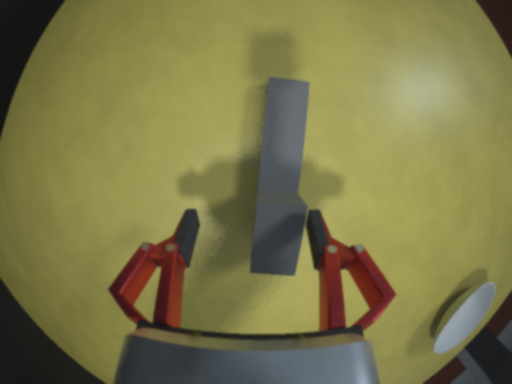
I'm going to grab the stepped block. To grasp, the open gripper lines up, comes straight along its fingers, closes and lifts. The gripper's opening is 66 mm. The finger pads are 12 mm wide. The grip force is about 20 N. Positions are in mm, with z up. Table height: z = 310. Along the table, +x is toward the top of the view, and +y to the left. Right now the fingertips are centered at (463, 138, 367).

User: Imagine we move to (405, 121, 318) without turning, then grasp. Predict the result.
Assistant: The fingers miss it, and close on air.

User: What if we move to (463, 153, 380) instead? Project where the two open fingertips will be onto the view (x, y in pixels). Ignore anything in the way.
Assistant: (167, 223) and (282, 225)

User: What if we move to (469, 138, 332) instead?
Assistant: (210, 195) and (297, 196)

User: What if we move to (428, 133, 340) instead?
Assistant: (216, 248) and (302, 248)

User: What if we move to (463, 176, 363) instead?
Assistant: (147, 213) and (243, 215)

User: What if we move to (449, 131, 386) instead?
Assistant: (202, 252) and (322, 253)

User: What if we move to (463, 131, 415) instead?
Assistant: (184, 254) and (345, 254)

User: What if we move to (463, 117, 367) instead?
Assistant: (231, 217) and (338, 217)
